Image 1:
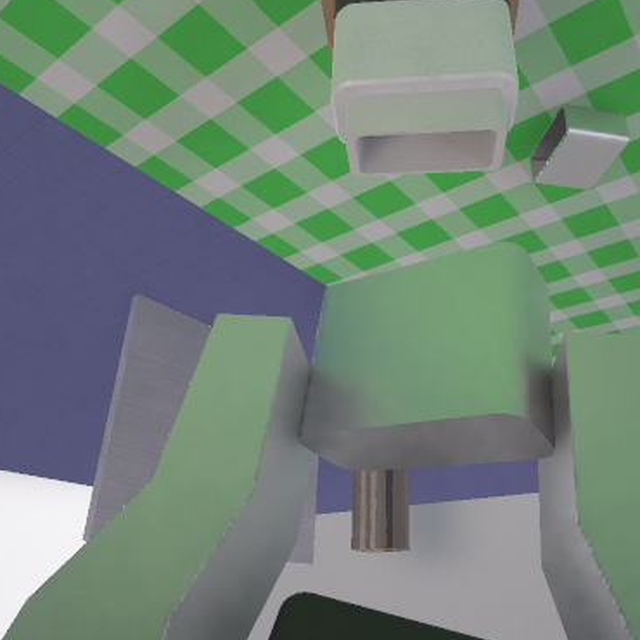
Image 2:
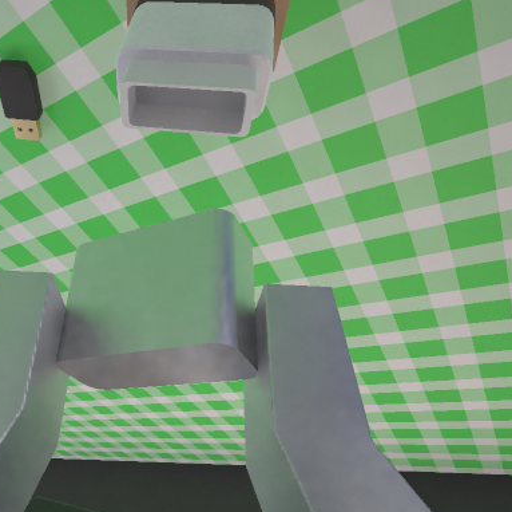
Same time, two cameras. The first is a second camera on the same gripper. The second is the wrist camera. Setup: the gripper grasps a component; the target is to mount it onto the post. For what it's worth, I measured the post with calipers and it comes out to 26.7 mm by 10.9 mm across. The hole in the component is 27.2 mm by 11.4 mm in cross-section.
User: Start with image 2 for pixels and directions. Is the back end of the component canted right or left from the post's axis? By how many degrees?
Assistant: Right, 6.0°

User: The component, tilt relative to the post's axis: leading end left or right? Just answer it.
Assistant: Left

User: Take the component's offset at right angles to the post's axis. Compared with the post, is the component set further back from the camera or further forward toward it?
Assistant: Further back

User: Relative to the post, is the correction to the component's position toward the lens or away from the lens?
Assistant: Toward the lens

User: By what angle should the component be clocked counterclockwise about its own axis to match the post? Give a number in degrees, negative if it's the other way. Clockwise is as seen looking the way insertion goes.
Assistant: -27.1

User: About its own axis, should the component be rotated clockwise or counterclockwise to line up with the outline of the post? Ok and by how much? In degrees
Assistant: Clockwise, 27.1°

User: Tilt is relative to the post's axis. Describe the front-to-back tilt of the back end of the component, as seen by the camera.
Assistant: Leaning away from the camera

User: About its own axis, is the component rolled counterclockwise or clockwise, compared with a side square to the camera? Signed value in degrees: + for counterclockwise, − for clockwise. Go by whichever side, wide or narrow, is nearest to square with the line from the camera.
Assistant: 29.1

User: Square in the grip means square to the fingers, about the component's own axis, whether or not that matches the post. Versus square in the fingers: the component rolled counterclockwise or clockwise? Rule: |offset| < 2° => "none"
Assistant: Counterclockwise

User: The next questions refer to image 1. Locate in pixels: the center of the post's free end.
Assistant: [425, 152]

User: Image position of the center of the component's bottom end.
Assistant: [431, 291]

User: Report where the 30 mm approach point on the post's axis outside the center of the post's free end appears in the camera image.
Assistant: [430, 308]

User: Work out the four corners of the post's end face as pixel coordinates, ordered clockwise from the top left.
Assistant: [344, 134], [508, 125], [500, 169], [351, 176]

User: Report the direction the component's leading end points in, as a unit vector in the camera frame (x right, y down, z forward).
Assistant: [0.12, -0.85, 0.52]

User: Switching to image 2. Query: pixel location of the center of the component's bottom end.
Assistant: [160, 248]

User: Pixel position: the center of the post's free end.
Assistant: [184, 110]

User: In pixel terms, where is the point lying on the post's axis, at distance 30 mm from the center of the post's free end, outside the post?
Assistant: [162, 216]

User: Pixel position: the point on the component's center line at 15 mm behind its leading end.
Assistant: [154, 326]

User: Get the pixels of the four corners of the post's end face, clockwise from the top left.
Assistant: [119, 81], [257, 89], [248, 137], [121, 127]

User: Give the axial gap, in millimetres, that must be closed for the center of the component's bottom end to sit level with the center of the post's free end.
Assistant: 31.0 mm

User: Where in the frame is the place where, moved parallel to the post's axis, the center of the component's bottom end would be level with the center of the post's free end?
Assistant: [182, 139]

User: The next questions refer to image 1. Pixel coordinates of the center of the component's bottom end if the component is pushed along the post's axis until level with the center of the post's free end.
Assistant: [425, 122]
